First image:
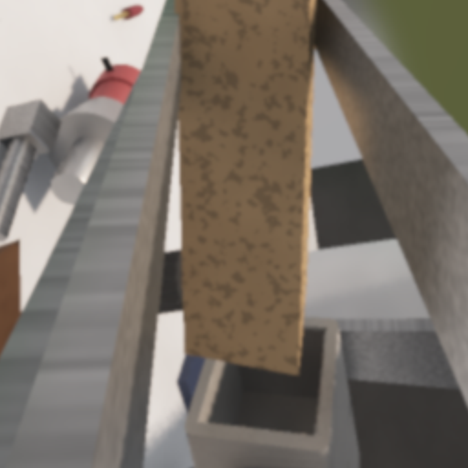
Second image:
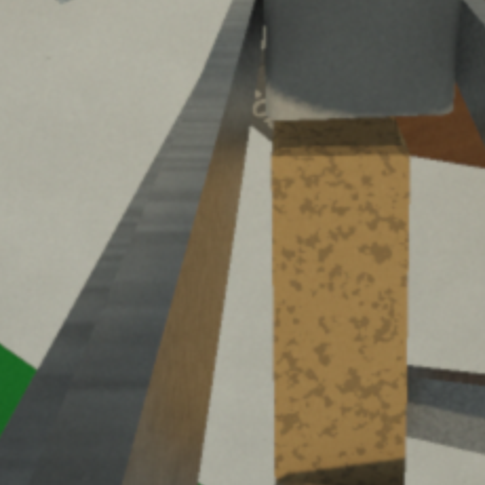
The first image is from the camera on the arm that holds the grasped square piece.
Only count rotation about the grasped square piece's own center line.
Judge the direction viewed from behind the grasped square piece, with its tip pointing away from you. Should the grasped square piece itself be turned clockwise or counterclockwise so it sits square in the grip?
Counterclockwise
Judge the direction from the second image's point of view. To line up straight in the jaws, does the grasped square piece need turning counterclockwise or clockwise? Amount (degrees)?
Clockwise, 14°
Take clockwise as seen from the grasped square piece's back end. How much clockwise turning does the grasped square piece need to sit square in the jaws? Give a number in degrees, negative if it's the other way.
-14
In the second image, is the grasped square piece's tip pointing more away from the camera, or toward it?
Toward
